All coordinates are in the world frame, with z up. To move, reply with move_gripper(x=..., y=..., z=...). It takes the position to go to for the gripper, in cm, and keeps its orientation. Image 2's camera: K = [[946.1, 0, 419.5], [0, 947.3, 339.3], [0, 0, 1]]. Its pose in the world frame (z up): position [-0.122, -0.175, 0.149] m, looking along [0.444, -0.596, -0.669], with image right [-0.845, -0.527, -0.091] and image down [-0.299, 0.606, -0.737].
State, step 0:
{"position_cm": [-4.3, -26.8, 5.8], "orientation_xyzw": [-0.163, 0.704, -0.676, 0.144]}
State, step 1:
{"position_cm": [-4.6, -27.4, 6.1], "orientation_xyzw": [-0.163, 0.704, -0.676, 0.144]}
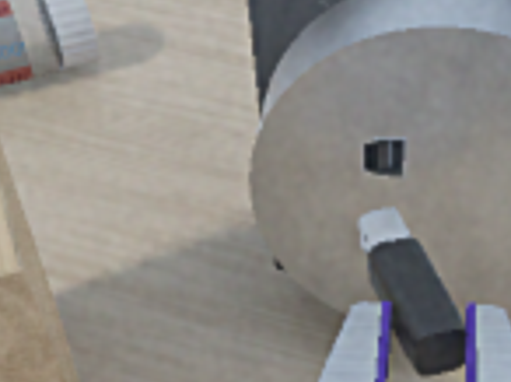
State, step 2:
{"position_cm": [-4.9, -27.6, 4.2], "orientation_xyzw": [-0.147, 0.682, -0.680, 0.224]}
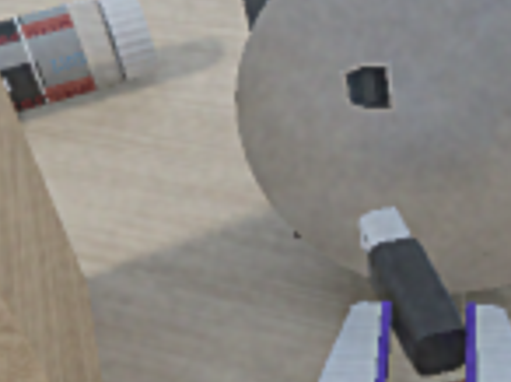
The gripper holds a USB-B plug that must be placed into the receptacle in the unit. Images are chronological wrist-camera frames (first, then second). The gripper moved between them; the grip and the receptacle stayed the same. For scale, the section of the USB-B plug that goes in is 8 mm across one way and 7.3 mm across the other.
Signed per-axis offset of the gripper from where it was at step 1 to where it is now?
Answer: [-0.3, -0.2, -1.9]
